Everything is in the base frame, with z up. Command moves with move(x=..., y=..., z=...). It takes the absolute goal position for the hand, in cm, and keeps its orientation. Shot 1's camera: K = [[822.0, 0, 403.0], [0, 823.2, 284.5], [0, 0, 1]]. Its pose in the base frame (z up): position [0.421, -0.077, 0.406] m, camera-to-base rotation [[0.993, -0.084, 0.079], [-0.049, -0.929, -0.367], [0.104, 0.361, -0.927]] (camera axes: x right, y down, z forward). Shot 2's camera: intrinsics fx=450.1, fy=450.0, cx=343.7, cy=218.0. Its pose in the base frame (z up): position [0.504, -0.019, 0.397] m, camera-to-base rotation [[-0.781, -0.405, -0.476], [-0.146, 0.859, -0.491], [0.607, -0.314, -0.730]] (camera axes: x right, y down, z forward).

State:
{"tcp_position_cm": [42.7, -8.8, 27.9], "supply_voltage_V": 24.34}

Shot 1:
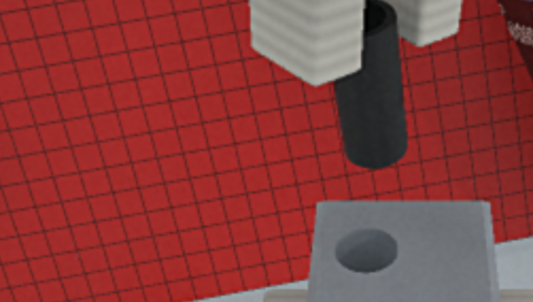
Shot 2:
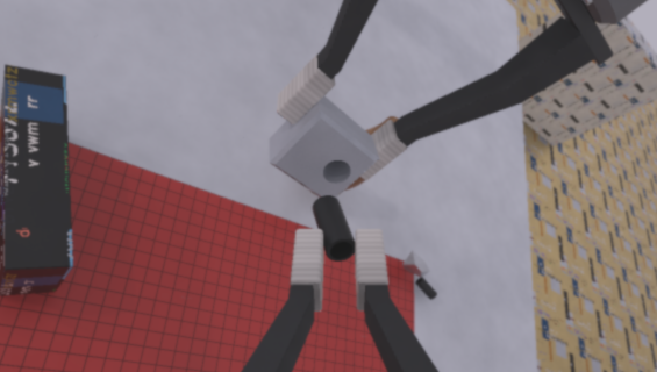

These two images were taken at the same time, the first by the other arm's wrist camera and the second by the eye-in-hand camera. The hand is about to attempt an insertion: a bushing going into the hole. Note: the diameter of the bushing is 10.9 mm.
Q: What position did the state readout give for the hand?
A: [42.7, -8.8, 27.9]
